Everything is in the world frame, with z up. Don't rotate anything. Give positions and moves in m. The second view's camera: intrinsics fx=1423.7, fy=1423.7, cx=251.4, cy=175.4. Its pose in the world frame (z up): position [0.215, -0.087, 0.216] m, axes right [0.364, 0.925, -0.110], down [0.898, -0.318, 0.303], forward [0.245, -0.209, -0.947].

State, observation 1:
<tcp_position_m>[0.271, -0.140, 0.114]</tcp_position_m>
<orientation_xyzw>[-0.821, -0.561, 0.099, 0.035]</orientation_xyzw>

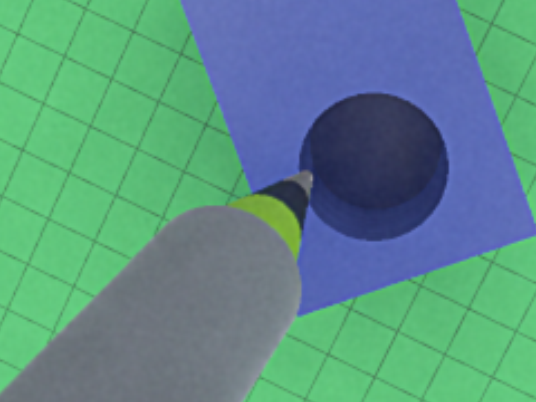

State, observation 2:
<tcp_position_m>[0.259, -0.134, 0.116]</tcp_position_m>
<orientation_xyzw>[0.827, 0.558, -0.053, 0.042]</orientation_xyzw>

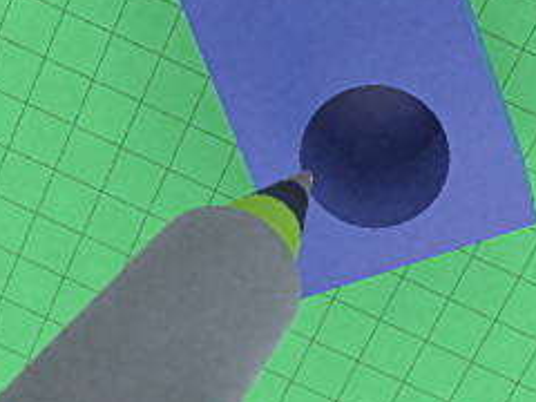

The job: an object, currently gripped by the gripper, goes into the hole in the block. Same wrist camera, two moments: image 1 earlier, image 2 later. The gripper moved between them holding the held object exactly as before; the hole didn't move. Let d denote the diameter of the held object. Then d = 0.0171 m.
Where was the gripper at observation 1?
[0.271, -0.140, 0.114]
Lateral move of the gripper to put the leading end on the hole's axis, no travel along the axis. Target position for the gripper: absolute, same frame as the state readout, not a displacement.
[0.262, -0.126, 0.116]
